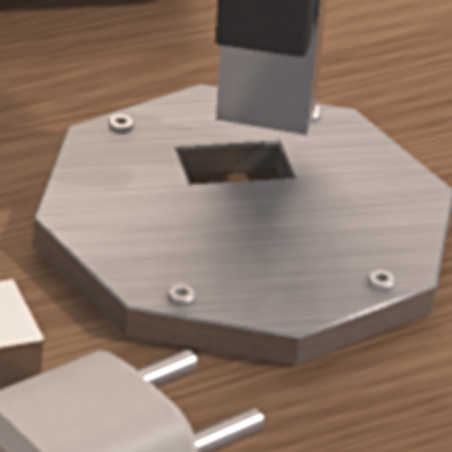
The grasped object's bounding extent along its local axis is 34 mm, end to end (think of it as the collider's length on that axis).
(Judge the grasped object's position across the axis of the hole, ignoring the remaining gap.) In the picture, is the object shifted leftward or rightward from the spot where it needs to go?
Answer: It's shifted rightward.

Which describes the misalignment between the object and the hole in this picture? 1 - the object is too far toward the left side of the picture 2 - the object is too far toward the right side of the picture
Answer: 2

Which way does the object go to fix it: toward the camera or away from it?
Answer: Toward the camera, 5 mm.

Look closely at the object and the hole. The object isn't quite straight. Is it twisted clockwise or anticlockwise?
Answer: clockwise

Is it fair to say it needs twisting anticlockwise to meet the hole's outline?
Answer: Yes

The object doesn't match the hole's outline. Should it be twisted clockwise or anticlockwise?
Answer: anticlockwise

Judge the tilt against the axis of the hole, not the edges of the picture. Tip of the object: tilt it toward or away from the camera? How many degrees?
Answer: Toward, 5.9°

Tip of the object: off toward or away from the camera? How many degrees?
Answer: Away, 5.9°
